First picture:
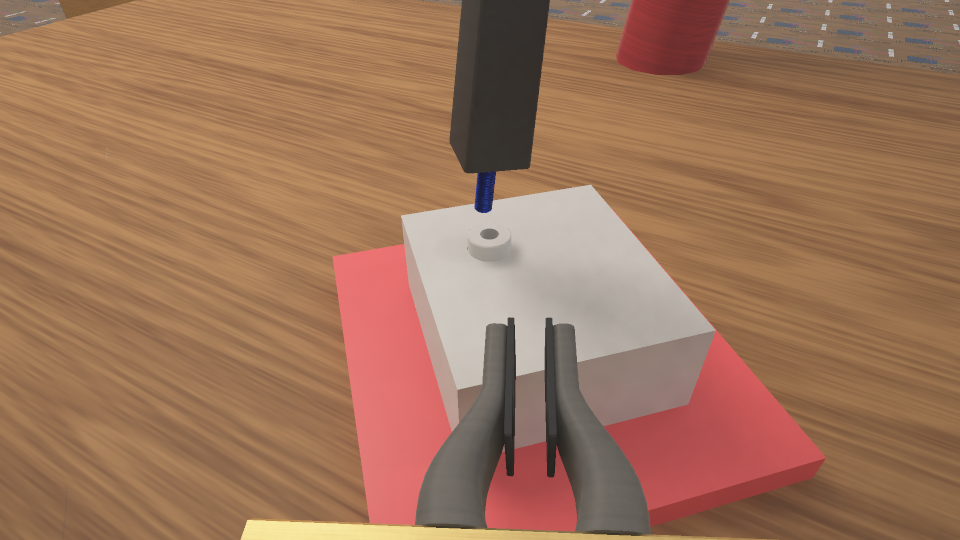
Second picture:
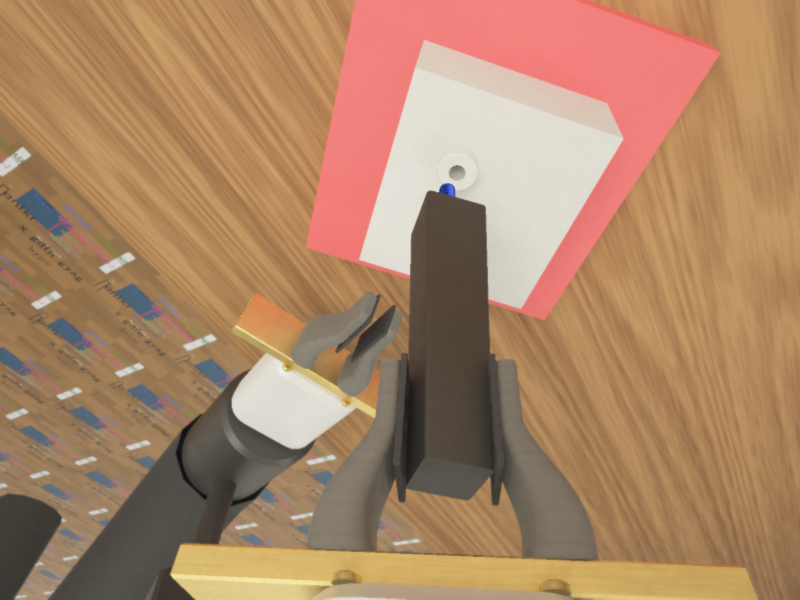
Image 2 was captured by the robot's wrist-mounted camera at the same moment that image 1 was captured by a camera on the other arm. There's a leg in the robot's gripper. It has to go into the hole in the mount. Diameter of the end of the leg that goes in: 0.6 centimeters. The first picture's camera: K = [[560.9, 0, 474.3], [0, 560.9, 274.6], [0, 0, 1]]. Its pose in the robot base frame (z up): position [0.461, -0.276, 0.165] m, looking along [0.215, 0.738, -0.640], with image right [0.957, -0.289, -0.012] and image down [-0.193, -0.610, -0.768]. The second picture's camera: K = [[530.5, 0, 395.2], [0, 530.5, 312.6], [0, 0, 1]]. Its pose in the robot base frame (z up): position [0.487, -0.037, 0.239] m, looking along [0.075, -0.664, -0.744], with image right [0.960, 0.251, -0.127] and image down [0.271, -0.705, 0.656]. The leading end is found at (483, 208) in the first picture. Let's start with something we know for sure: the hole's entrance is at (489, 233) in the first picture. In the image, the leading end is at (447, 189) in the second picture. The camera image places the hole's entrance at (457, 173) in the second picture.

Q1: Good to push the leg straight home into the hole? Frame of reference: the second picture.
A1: Not yet. Swing the leg's rear end 4° left and 4° to the near side, pivoting on its leading end. Shift the leg 3.0 mm right and 0.8 mm to the near side. Then slide it straight in.
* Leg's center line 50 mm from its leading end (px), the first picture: (499, 54)
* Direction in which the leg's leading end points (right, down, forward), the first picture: [-0.08, 0.75, 0.66]
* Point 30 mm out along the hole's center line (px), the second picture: (453, 214)
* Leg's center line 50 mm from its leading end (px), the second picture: (447, 281)
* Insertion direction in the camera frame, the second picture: [0.13, -0.66, 0.74]
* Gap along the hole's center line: 11.9 mm
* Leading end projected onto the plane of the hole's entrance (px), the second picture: (448, 174)
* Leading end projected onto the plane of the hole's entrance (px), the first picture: (483, 237)
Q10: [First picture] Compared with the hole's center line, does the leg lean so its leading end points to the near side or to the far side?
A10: Far side
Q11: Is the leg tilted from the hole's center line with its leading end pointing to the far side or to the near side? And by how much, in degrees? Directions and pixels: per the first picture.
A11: Far side, 2°
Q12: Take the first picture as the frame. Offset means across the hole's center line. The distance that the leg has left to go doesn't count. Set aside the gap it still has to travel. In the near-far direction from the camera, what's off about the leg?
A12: It's too near the camera.
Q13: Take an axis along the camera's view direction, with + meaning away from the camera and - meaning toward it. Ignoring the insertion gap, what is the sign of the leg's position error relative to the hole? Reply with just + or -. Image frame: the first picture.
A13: -
